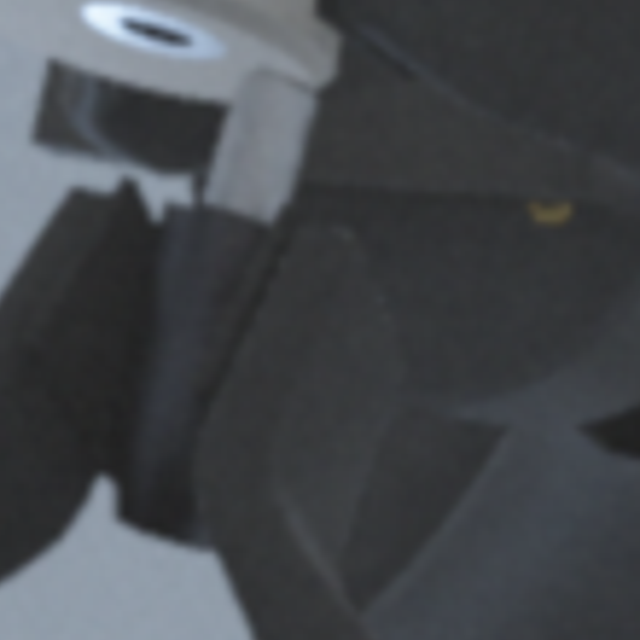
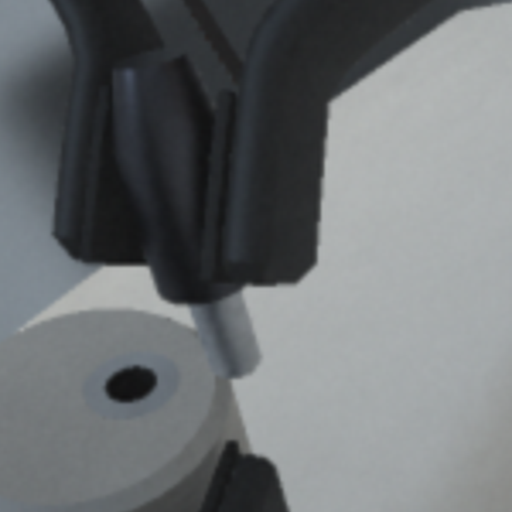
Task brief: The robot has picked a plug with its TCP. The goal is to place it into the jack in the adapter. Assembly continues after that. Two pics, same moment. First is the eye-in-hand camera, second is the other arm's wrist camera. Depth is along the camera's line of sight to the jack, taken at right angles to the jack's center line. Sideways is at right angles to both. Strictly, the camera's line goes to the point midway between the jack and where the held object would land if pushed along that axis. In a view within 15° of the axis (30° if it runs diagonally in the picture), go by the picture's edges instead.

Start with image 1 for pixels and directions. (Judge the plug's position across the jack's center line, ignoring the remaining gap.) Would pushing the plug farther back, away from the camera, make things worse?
No
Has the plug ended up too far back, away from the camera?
No
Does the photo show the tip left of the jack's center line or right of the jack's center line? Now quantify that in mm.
Right, 9.6 mm
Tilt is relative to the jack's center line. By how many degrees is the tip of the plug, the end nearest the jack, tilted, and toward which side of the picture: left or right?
7° to the right
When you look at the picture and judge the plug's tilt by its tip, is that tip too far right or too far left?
The tip is too far right.
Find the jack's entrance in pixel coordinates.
x=155, y=32
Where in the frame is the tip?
x=282, y=78
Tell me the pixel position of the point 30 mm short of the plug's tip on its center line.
x=173, y=500
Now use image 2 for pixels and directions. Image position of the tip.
x=238, y=368
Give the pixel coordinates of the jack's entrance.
x=131, y=384
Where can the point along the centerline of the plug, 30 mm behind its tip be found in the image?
x=155, y=86
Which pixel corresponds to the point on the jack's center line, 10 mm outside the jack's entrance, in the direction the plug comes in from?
x=105, y=310
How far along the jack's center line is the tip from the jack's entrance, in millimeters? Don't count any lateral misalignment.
3.0 mm
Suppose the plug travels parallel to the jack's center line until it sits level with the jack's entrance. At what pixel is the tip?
x=244, y=389
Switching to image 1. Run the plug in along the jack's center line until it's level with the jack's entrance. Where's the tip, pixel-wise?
x=289, y=37
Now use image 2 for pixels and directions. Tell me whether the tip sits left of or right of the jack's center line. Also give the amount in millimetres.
Right, 11.6 mm
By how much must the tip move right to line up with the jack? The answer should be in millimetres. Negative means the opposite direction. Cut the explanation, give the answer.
-11.6
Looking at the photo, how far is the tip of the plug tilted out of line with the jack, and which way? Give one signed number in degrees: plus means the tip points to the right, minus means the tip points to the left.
3°
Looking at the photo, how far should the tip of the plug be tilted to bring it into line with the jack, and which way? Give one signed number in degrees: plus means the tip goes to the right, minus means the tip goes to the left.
-3°
